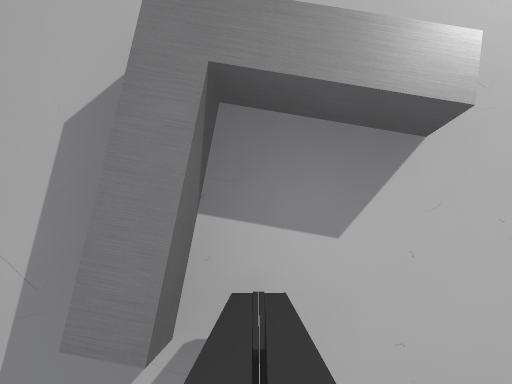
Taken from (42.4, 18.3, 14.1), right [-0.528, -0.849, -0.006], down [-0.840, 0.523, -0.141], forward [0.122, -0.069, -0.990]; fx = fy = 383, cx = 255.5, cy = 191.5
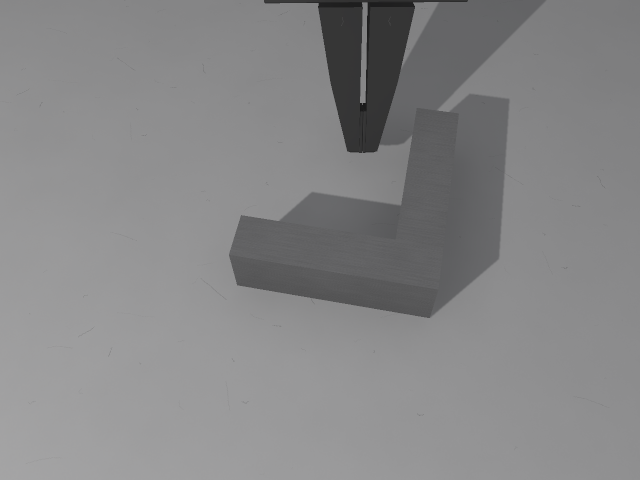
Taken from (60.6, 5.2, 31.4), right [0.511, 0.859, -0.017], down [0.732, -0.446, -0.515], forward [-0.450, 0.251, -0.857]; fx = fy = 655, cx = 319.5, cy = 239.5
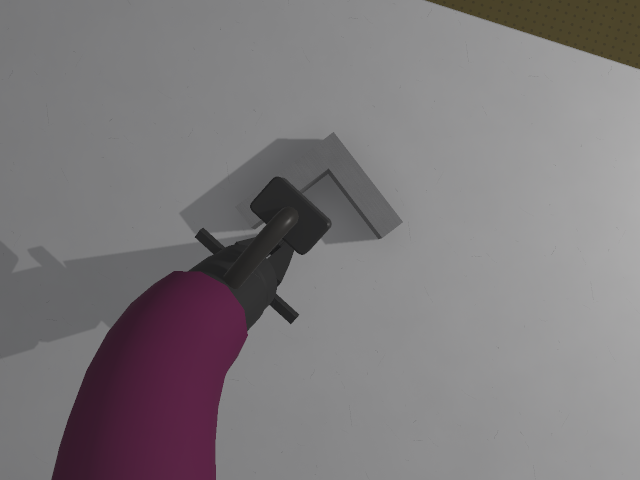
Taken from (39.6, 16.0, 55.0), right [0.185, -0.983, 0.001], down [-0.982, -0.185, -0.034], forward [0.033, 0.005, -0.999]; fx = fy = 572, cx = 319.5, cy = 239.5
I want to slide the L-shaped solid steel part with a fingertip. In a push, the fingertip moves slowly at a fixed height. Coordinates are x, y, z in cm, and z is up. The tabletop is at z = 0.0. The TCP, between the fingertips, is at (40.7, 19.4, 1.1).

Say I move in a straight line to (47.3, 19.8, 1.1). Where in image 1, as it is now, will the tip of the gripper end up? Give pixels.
(147, 147)

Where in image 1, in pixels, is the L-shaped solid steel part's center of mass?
(234, 127)

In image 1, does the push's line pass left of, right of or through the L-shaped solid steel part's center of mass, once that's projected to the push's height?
Left of it

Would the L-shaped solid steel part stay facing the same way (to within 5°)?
No.

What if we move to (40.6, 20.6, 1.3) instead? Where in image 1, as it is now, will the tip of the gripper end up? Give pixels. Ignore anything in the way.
(226, 332)
